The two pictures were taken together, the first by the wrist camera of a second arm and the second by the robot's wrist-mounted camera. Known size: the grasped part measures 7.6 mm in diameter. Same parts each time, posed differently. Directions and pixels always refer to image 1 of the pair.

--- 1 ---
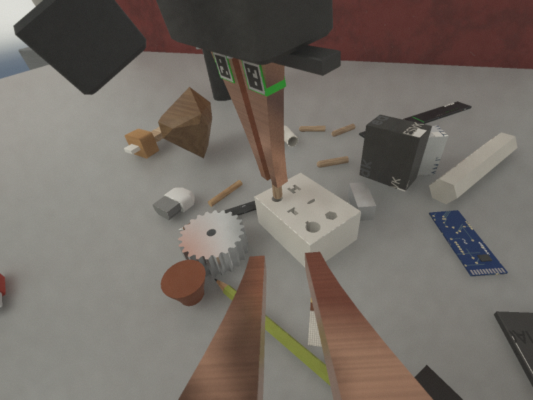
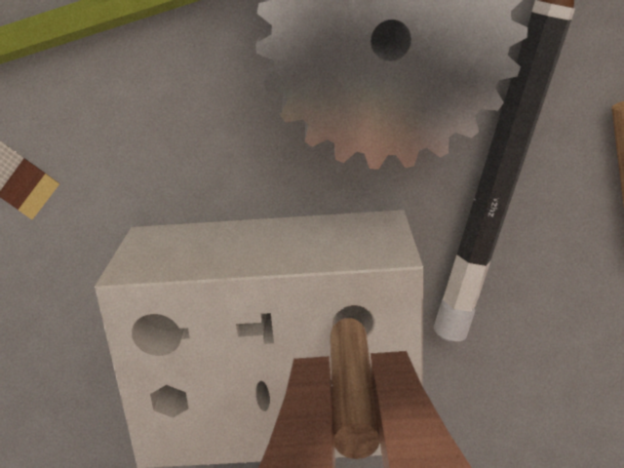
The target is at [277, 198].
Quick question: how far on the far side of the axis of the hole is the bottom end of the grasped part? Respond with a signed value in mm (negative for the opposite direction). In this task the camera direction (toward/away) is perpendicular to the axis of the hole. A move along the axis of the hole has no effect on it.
-1.1
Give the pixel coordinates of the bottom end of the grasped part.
[278, 198]
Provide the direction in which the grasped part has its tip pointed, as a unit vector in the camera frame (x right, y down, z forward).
[0.10, 0.75, 0.65]

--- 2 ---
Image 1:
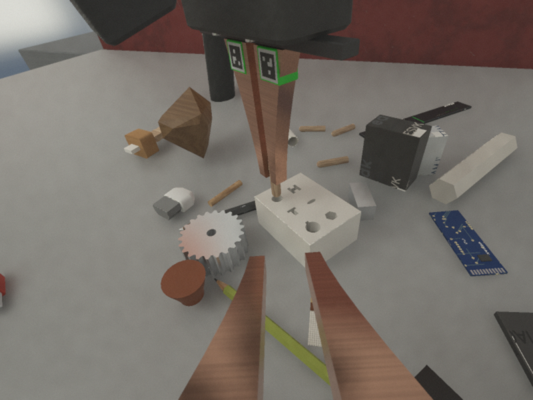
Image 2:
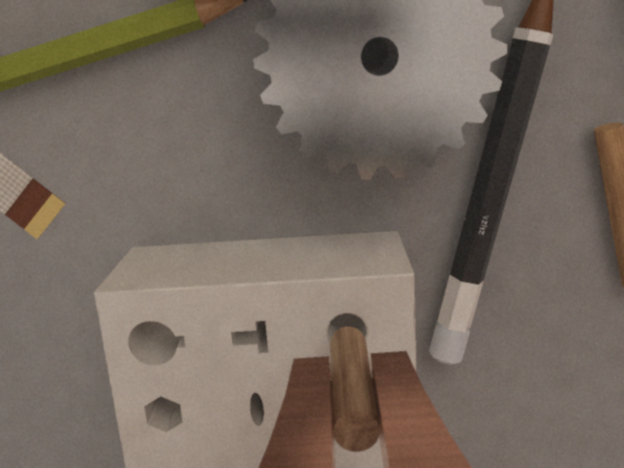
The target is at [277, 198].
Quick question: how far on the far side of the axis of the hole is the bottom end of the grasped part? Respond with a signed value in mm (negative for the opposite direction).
0.0
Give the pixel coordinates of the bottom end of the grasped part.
[276, 196]
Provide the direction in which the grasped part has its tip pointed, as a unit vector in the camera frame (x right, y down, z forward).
[0.10, 0.75, 0.65]

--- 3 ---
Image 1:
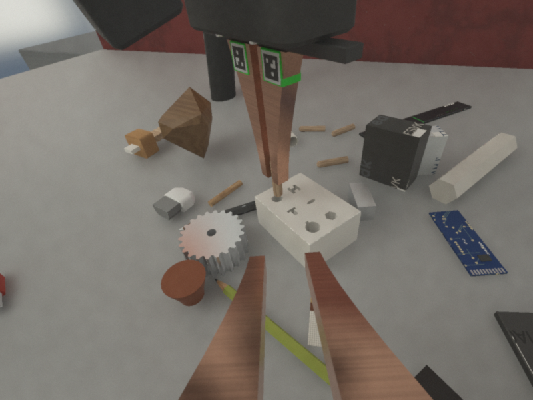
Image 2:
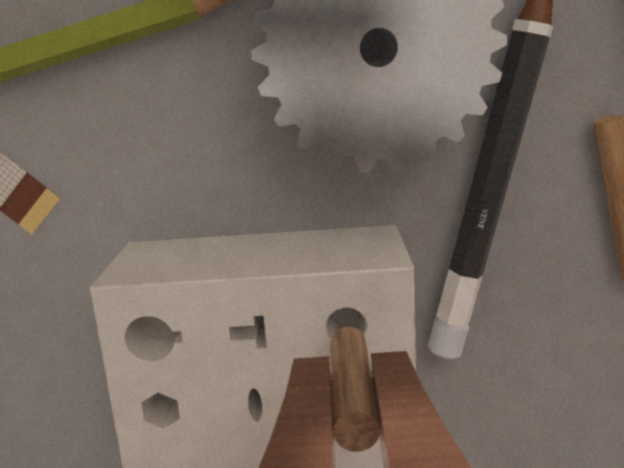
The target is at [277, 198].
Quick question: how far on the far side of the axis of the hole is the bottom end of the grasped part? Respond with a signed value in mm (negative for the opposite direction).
1.1
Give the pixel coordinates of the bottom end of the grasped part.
[278, 196]
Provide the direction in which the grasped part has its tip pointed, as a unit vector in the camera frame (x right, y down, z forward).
[0.10, 0.75, 0.66]

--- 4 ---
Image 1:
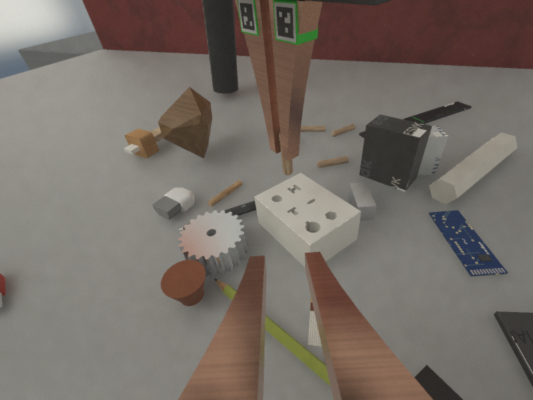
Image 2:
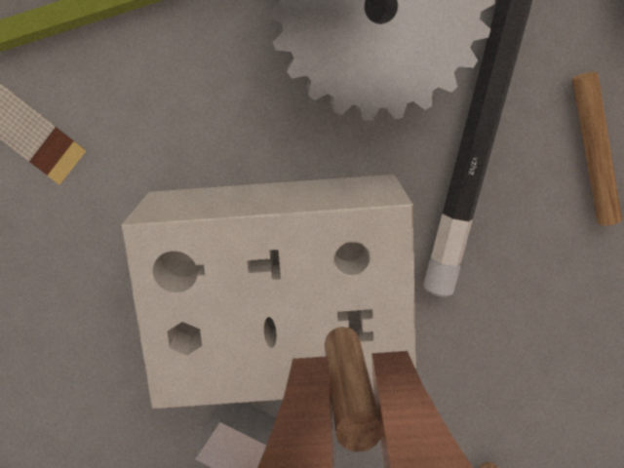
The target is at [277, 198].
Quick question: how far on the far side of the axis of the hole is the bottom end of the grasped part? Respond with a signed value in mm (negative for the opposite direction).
1.6
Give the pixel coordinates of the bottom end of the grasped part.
[288, 174]
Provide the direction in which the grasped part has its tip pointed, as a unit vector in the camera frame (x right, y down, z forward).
[0.12, 0.76, 0.64]

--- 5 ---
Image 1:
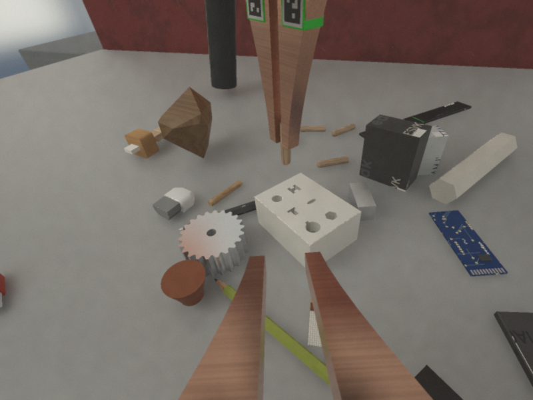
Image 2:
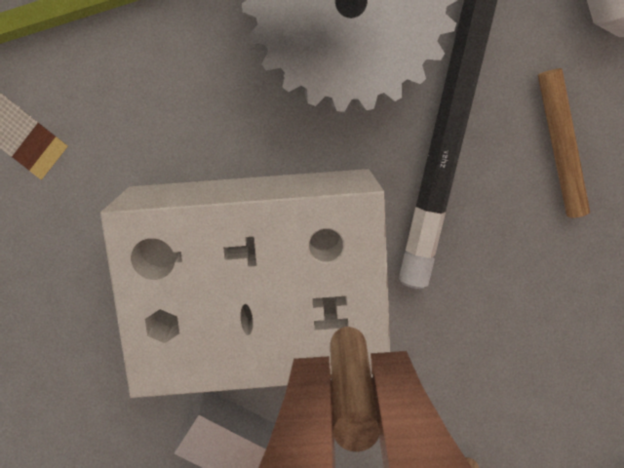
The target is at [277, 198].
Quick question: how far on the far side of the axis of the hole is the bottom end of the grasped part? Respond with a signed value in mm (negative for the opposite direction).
9.0
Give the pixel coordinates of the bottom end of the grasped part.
[285, 164]
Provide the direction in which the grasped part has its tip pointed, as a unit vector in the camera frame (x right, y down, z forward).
[0.05, 0.74, 0.67]
